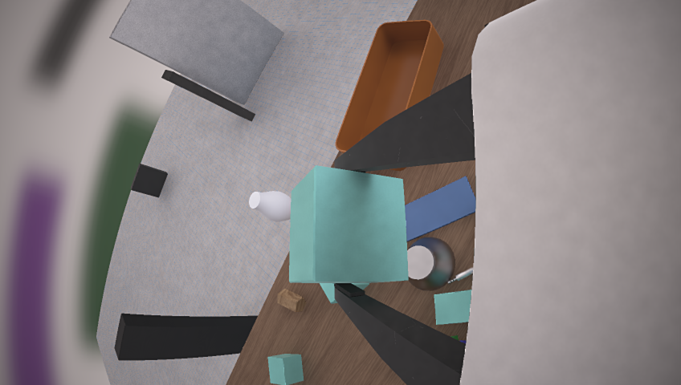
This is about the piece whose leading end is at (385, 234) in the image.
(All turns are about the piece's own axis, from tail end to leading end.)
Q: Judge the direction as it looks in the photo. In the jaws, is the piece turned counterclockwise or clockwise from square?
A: Counterclockwise
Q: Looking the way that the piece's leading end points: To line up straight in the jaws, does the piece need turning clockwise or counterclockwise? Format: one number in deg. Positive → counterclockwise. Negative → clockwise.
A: -16
